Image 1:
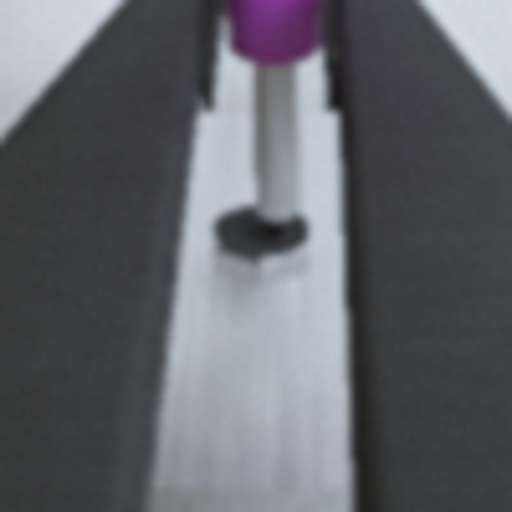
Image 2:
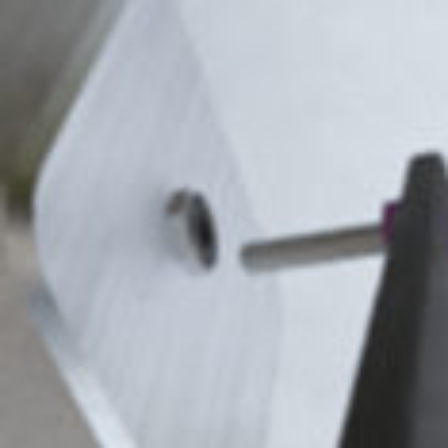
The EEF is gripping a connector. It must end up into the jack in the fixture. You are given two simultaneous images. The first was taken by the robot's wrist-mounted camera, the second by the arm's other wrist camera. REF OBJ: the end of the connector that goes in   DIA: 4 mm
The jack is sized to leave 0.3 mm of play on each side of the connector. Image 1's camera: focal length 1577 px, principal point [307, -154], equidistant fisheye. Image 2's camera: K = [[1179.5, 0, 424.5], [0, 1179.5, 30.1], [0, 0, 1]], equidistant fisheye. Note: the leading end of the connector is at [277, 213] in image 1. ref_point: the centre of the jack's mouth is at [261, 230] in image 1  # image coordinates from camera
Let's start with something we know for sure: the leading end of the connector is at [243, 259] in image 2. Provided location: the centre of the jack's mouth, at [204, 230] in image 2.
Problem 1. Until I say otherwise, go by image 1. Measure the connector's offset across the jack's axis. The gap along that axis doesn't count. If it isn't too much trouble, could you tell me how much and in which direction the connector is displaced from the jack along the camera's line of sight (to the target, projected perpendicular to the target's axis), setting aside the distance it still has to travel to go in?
5.2 mm toward the camera
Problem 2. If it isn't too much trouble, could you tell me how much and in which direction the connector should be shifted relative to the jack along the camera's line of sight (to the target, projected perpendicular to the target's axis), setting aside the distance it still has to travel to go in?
5.2 mm away from the camera
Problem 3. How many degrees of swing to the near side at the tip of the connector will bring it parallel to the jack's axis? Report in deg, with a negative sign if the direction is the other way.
2
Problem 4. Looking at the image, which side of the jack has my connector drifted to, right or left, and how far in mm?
Right, 1.5 mm
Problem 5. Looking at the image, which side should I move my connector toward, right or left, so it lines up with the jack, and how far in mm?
Left, 1.5 mm
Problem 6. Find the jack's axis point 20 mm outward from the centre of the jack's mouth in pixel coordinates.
[258, 46]
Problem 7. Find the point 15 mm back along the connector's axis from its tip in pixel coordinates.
[275, 72]
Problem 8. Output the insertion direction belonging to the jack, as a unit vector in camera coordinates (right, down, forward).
[0.00, 0.94, 0.33]
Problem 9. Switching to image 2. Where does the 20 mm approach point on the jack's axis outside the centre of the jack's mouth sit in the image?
[362, 200]
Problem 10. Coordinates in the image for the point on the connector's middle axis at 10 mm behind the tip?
[324, 247]
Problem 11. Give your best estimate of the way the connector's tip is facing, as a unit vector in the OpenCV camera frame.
[-0.97, 0.19, 0.15]
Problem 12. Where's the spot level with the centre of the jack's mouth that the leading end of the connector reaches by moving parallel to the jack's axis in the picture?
[202, 266]
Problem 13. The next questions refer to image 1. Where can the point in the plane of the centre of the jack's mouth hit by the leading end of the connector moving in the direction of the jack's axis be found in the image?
[277, 260]
